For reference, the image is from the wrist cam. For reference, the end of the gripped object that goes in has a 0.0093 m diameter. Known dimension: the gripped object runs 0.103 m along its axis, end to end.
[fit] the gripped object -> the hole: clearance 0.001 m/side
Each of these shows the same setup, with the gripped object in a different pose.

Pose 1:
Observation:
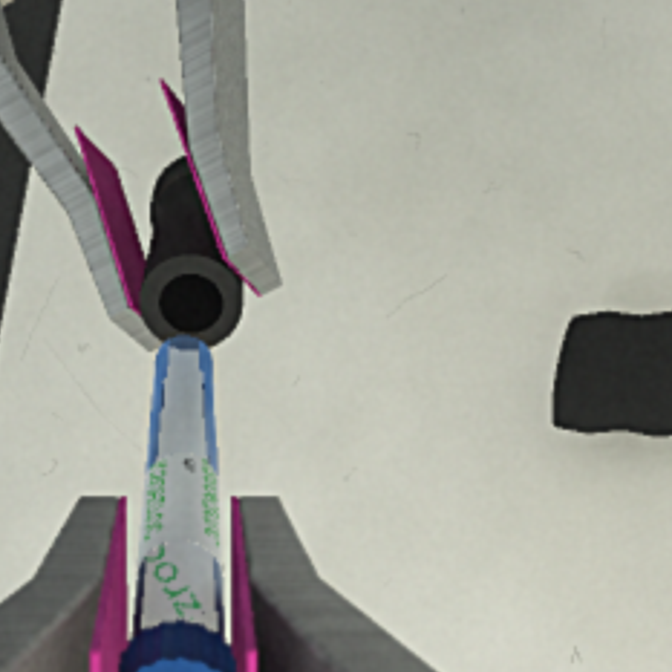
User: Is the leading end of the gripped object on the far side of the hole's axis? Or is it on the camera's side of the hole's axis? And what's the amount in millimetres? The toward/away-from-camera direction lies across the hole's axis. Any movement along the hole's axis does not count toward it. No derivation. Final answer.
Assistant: 1 mm to the camera's side

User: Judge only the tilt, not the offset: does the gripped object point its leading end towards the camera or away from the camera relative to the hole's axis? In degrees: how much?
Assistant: 8 deg away
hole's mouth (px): (191, 303)
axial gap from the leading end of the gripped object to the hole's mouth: 26 mm

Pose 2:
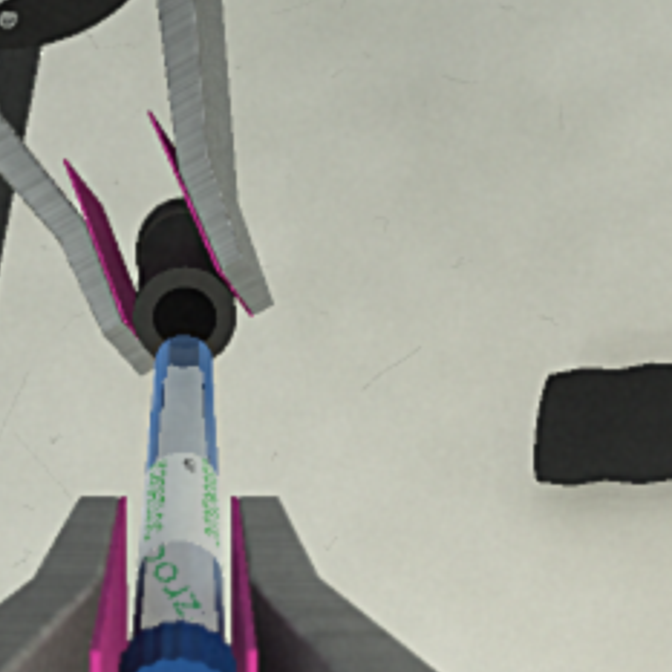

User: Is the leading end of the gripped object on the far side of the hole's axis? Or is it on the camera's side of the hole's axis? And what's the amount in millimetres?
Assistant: 0 mm

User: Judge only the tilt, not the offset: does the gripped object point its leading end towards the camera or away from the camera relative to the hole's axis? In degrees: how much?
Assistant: 0 deg
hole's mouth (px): (184, 317)
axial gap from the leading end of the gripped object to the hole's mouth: 26 mm

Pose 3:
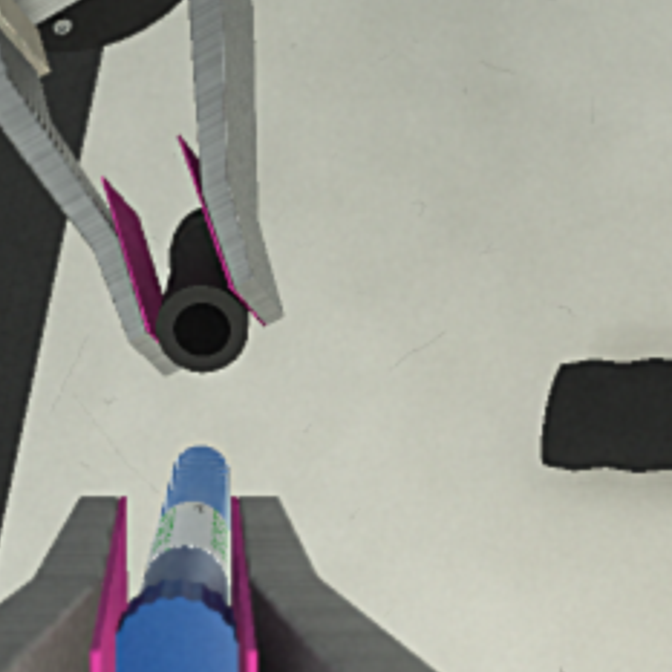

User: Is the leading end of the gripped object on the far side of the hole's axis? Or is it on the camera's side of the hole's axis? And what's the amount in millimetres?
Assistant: 4 mm to the far side

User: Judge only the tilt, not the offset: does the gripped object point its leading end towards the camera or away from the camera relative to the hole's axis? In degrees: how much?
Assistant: 17 deg away
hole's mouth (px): (202, 329)
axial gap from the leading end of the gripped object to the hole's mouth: 56 mm

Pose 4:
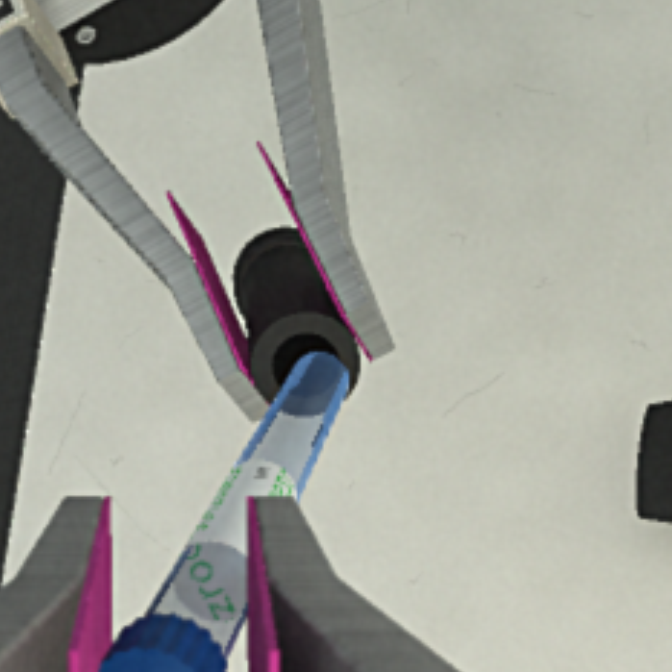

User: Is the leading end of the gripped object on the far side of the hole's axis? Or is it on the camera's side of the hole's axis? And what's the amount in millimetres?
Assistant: 1 mm to the camera's side

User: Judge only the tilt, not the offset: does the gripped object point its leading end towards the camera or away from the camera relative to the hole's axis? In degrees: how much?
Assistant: 6 deg away
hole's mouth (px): (305, 365)
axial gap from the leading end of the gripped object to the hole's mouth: 12 mm

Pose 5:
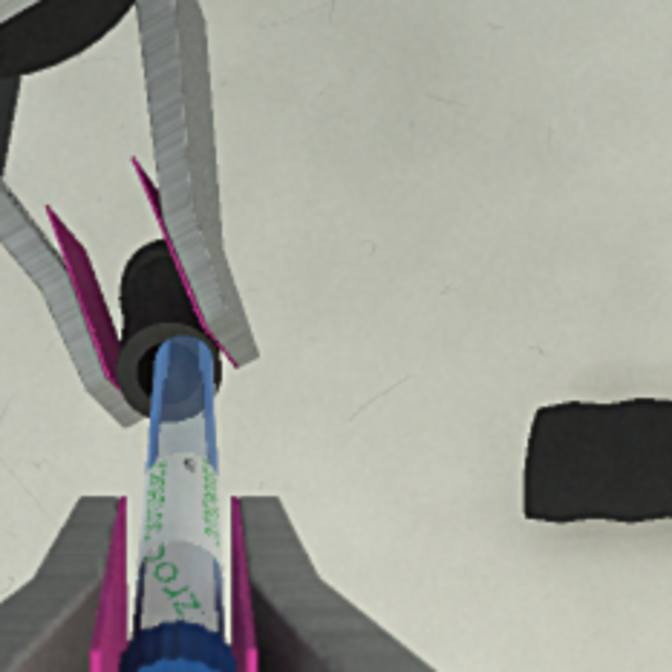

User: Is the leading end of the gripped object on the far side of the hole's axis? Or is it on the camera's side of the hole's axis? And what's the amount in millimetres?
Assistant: 8 mm to the camera's side

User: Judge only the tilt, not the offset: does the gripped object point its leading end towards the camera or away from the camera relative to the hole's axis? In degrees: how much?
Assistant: 1 deg away
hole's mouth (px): (169, 373)
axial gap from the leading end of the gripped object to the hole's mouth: 18 mm

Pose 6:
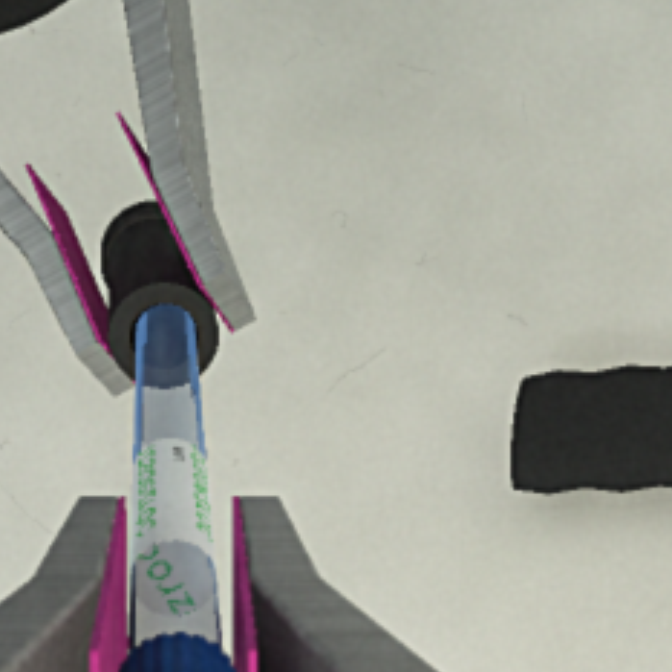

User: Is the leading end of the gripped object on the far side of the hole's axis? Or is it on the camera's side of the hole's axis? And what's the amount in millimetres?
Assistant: 4 mm to the camera's side

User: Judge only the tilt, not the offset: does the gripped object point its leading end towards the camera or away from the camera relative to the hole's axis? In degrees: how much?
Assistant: 3 deg towards
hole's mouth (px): (164, 336)
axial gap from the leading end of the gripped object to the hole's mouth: 9 mm

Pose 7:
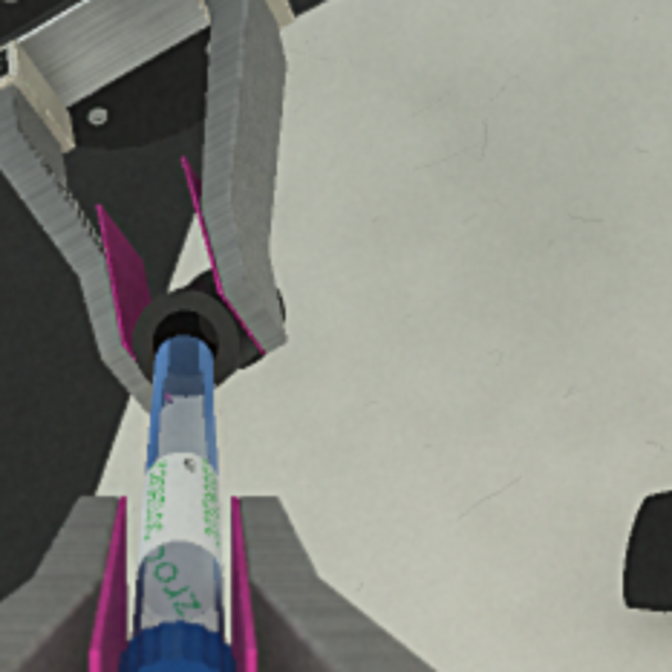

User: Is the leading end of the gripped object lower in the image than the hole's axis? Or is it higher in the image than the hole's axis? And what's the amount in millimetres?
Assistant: 1 mm lower

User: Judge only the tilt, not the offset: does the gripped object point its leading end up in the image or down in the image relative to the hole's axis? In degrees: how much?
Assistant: 11 deg up
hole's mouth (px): (185, 343)

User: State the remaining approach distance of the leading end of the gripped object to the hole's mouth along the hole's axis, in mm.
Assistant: Hard to tell from nearly end-on: roughly 1 to 26 mm. A side view would help.
